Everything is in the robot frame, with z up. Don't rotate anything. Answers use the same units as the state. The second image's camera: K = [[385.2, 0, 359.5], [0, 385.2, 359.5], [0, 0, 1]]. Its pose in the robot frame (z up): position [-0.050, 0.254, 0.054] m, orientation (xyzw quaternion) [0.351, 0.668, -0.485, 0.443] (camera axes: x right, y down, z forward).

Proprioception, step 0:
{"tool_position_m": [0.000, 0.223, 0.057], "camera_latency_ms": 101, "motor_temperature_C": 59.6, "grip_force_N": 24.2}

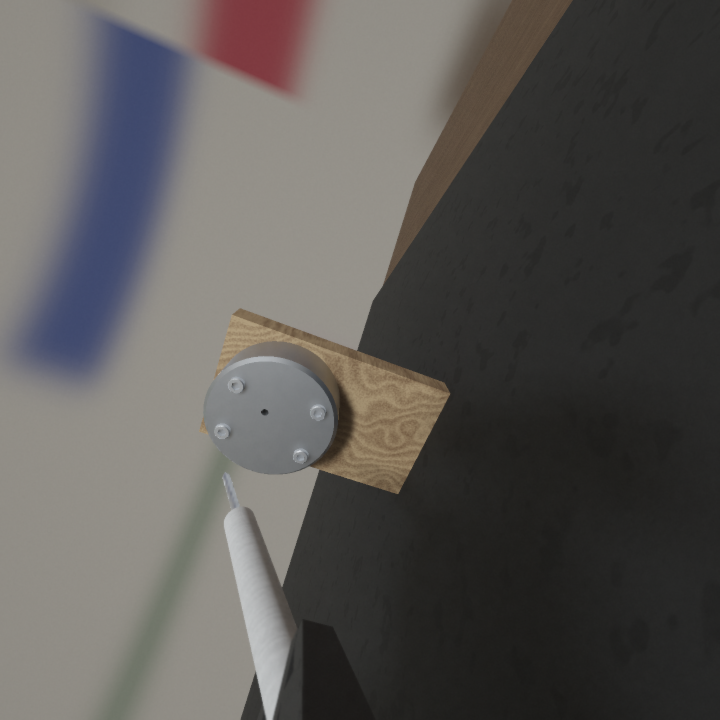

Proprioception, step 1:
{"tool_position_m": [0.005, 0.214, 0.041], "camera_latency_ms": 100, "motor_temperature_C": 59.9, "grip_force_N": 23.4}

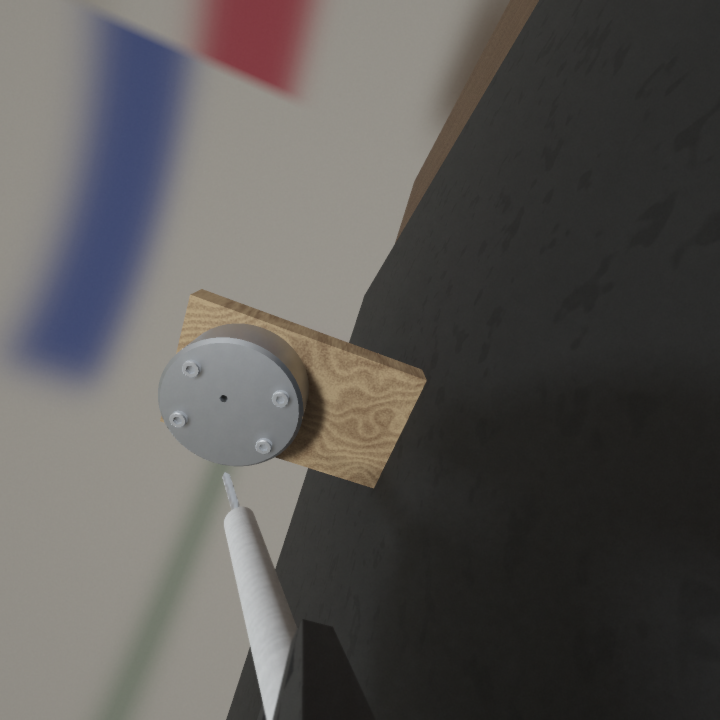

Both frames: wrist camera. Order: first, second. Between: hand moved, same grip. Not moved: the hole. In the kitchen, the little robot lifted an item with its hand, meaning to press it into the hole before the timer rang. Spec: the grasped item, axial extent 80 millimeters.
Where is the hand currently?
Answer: [0.005, 0.214, 0.041]

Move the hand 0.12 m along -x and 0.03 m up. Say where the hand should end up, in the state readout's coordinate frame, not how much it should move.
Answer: [-0.115, 0.214, 0.071]

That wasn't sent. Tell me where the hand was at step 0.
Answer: [0.000, 0.223, 0.057]
